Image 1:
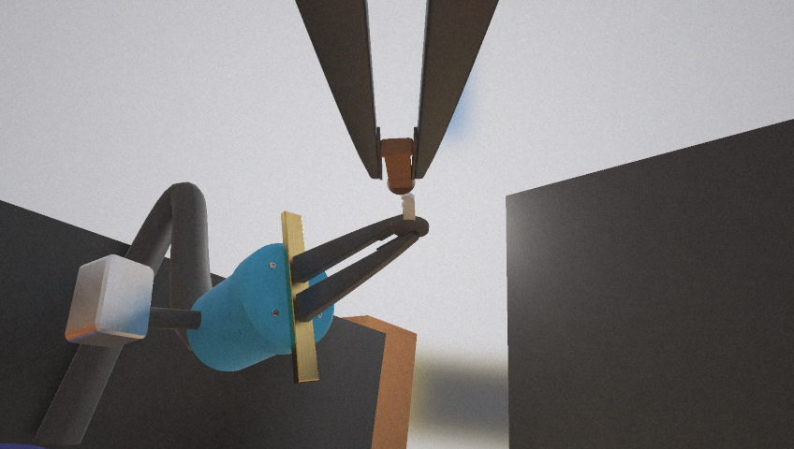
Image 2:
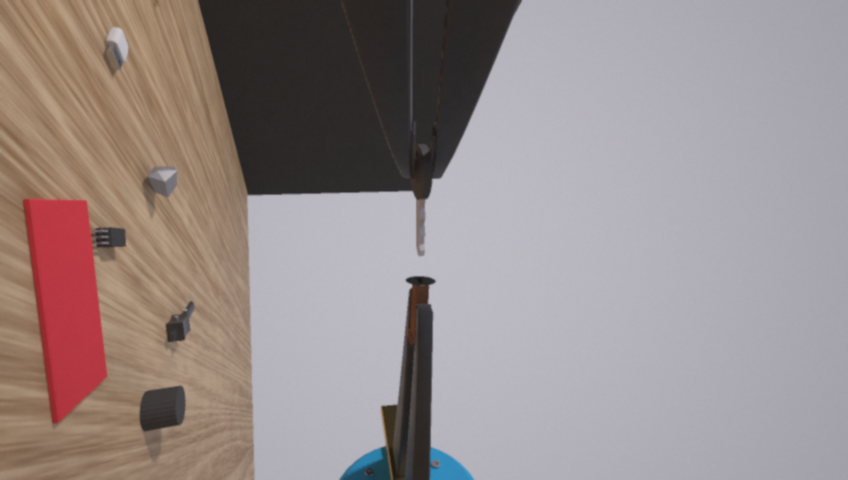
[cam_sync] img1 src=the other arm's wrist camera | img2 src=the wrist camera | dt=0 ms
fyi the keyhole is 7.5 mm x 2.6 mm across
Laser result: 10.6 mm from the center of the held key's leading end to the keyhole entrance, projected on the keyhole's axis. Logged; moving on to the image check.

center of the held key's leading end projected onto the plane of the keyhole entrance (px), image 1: (405, 182)
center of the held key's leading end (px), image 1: (406, 193)
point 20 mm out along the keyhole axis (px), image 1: (403, 203)

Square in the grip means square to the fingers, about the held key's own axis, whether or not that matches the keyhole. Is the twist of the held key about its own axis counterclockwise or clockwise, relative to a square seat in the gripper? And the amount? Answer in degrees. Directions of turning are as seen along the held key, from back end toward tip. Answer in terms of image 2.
counterclockwise, 16°

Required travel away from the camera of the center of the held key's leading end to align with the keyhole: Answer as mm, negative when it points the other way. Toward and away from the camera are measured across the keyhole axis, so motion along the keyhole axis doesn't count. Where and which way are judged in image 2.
-2.0

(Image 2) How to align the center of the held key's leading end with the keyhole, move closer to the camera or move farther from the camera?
closer

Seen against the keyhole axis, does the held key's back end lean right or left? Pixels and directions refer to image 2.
left

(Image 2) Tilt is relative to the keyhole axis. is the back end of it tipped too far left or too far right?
left
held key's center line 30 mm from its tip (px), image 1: (409, 222)

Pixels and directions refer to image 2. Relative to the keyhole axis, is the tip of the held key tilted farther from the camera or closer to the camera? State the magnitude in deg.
farther, 1°
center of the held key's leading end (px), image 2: (420, 255)
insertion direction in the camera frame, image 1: [-0.08, -0.43, -0.90]
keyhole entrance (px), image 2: (420, 280)
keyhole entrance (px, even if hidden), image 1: (401, 182)
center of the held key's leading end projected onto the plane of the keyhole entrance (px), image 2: (419, 279)
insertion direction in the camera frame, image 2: [-0.04, 0.97, 0.22]
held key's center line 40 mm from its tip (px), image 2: (420, 160)
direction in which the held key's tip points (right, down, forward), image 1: [-0.07, -0.47, -0.88]
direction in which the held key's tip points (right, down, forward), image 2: [0.00, 0.97, 0.24]
